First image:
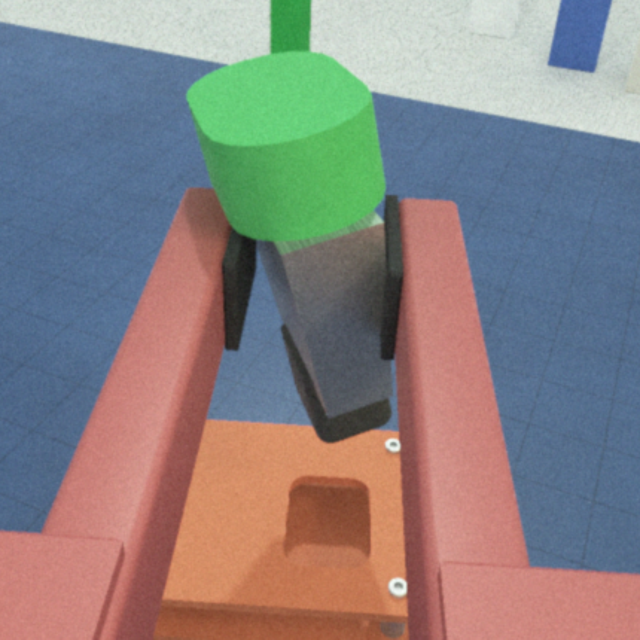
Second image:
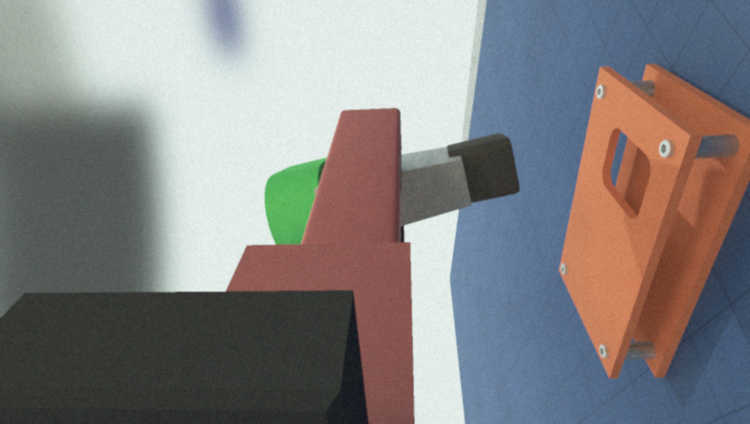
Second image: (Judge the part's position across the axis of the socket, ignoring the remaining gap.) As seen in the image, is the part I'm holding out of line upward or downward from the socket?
upward

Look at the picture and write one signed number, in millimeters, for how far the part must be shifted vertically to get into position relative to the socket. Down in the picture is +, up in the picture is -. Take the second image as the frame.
+4.3 mm

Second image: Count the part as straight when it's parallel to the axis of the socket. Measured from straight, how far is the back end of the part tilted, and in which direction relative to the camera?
7°, away from the camera

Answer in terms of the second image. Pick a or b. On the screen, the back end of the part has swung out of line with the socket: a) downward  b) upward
a

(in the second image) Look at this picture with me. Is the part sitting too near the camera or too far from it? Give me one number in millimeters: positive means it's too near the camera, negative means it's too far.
-4.8 mm

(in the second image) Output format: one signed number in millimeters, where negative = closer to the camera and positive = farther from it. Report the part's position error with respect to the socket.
4.8

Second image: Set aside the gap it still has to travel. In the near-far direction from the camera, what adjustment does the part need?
Move it nearer the camera.
